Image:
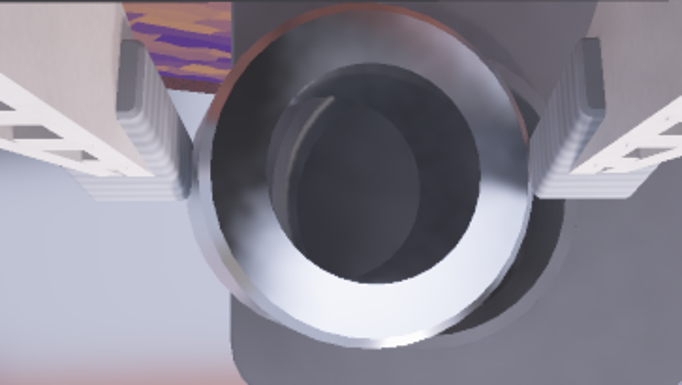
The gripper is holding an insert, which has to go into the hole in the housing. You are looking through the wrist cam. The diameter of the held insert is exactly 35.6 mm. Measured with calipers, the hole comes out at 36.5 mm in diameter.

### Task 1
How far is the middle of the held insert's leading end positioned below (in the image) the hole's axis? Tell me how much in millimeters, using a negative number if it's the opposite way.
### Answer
-0.4
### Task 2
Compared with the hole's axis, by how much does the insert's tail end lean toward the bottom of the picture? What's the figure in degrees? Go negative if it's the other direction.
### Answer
0
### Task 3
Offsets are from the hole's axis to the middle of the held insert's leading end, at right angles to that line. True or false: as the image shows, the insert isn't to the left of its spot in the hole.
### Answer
False
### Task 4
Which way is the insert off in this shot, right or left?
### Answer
It's off to the left.
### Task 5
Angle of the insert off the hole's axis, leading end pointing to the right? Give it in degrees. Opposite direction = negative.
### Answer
-14
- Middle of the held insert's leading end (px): [332, 188]
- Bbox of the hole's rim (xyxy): [286, 57, 564, 334]
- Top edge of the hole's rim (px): [424, 56]
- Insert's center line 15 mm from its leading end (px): [363, 177]
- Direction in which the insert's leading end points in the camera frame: [-0.26, 0.04, 0.97]
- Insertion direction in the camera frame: [-0.01, 0.05, 1.00]
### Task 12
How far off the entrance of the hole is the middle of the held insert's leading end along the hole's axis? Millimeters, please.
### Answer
Hard to tell when looking along the axis: roughly 1 to 14 mm. A look from the side would help.
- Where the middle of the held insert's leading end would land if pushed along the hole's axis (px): [334, 192]
